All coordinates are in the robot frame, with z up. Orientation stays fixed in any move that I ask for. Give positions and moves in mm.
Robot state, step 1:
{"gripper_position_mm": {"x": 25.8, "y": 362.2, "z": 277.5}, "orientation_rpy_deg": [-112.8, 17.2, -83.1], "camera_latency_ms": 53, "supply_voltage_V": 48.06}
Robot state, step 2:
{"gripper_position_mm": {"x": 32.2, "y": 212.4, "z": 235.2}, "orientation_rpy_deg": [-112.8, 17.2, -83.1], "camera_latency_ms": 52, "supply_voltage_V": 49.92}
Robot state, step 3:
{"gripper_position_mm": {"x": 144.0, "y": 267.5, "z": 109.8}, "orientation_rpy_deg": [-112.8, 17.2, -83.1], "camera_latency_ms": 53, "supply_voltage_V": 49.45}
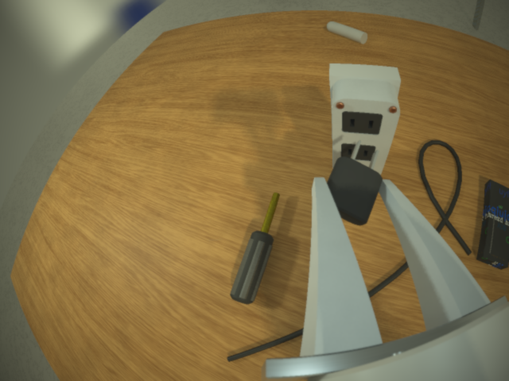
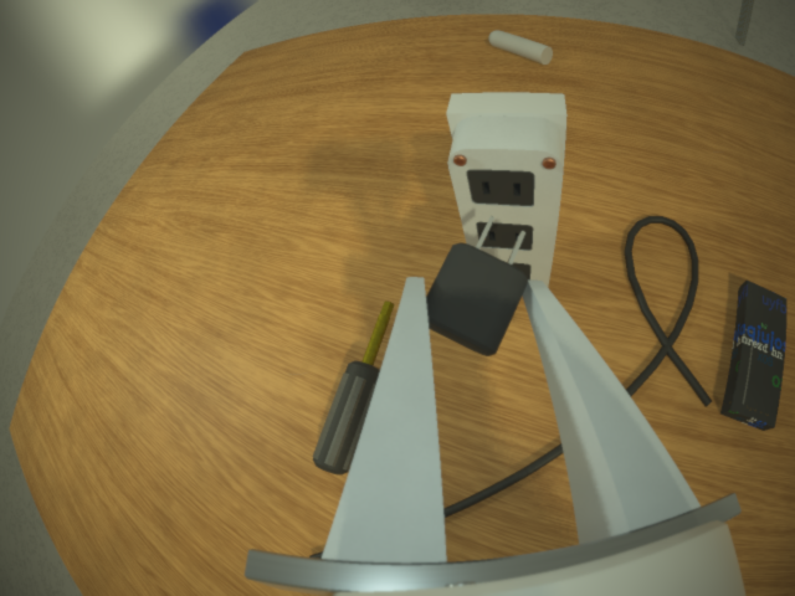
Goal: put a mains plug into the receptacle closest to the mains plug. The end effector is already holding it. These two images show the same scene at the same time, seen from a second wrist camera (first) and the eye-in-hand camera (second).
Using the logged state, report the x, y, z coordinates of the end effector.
{"x": 144.0, "y": 267.5, "z": 109.8}
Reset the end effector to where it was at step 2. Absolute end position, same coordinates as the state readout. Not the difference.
{"x": 32.2, "y": 212.4, "z": 235.2}
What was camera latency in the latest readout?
53 ms
